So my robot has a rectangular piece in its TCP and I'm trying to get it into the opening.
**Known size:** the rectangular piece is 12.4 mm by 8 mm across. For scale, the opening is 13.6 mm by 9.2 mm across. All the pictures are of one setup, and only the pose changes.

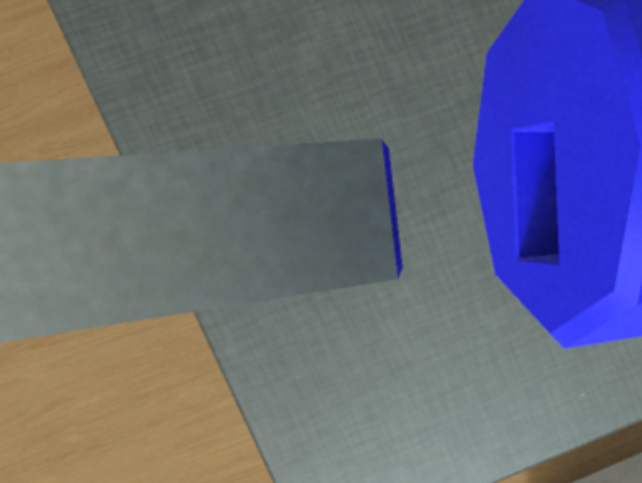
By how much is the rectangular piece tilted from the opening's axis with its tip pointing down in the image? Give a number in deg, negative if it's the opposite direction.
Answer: -3
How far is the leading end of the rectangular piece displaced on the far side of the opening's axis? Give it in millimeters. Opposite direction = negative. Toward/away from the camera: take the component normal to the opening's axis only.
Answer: -1.3
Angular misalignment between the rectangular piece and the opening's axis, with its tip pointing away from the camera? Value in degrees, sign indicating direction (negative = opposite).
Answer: 0
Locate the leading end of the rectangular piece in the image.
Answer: [384, 210]

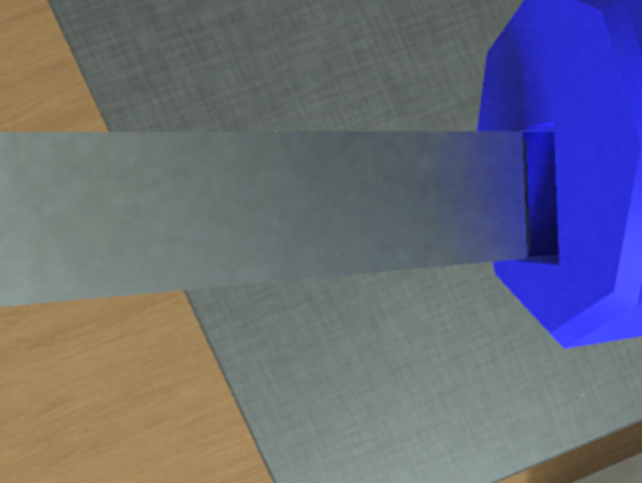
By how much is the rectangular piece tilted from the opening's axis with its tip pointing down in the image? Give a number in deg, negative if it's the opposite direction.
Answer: 0
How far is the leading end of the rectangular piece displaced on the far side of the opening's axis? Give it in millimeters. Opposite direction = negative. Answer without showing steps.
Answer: 0.0
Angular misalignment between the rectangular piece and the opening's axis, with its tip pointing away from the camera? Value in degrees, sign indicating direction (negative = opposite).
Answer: 0
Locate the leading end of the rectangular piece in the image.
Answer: [514, 195]

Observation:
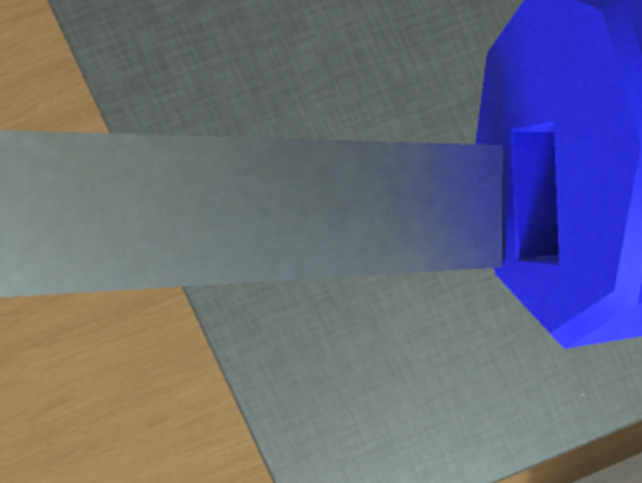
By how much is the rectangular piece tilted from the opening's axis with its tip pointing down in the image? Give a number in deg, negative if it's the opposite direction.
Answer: +2
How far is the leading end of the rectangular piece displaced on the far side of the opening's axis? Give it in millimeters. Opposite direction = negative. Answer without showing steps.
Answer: +4.4
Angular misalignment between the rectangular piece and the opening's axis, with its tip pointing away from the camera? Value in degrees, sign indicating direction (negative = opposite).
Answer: +1
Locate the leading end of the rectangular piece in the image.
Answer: [492, 205]

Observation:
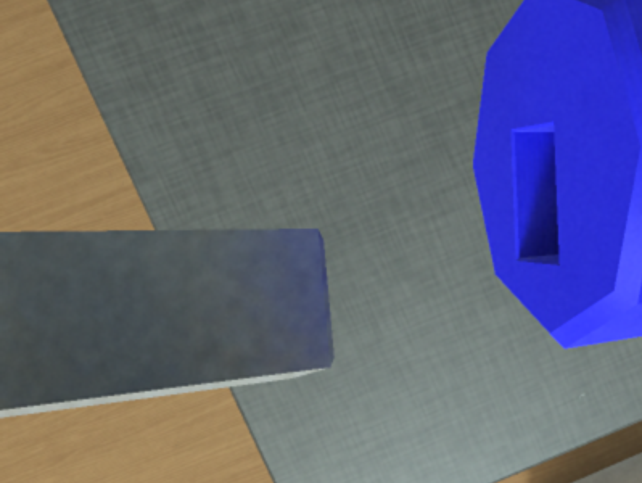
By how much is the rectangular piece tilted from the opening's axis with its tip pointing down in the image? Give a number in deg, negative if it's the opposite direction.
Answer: +3
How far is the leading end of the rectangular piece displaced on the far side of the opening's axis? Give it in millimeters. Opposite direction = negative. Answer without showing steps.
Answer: +4.1
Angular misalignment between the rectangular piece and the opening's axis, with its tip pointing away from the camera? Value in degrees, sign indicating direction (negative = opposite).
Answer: +12
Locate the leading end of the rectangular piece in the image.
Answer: [313, 304]
